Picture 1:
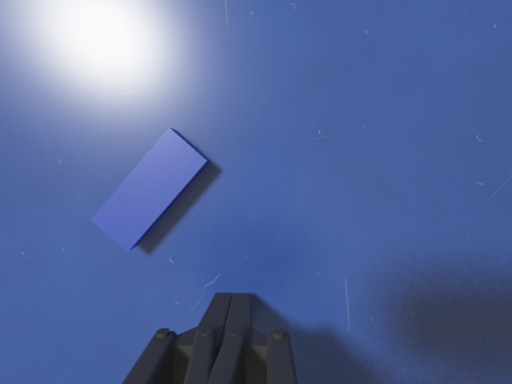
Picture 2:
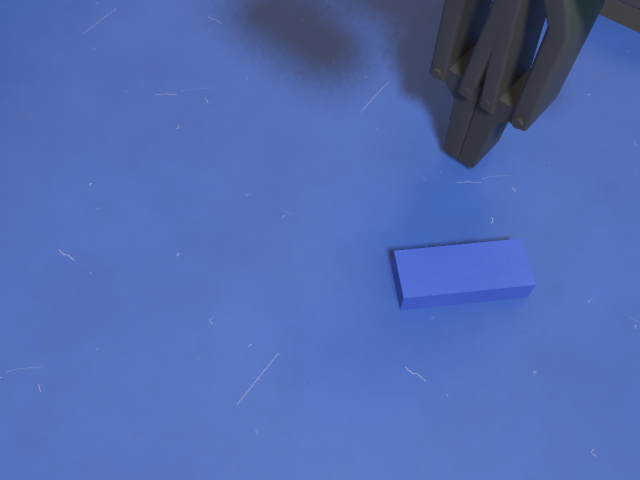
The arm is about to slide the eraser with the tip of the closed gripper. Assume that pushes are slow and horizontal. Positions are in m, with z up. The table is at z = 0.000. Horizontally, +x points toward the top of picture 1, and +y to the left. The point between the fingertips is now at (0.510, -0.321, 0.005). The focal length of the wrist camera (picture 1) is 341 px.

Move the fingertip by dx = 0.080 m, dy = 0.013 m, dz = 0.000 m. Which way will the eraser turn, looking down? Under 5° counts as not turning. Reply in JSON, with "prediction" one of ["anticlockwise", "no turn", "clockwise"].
{"prediction": "anticlockwise"}
